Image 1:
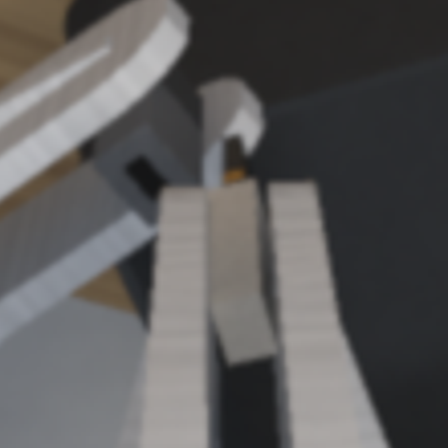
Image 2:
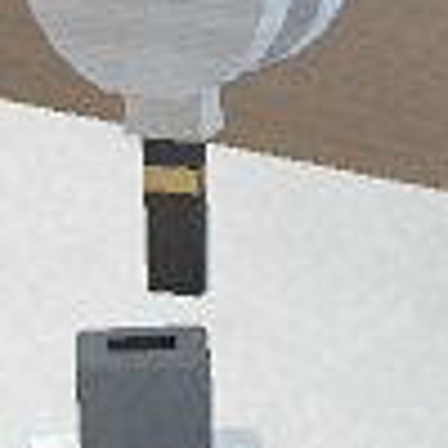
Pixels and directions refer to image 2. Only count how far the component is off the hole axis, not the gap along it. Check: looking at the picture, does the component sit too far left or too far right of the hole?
Too far right

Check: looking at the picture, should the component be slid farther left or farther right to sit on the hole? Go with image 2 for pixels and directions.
Farther left

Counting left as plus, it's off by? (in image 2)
-3 mm

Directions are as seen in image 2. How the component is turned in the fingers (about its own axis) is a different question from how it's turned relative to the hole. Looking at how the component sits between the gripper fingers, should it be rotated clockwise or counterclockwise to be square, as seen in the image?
Clockwise

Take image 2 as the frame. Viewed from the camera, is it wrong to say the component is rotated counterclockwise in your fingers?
No

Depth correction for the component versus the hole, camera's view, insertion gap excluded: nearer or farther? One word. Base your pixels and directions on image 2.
nearer

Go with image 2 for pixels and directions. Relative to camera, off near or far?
Far

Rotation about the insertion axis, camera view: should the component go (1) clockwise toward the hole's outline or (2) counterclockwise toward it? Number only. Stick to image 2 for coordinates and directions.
2

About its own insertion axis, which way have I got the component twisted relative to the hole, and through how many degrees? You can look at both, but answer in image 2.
Clockwise, through 23 degrees.
